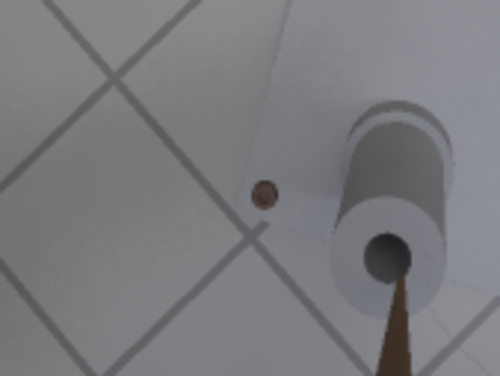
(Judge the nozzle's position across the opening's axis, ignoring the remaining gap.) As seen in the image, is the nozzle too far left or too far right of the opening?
Too far right
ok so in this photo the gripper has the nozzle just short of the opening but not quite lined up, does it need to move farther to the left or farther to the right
farther to the left
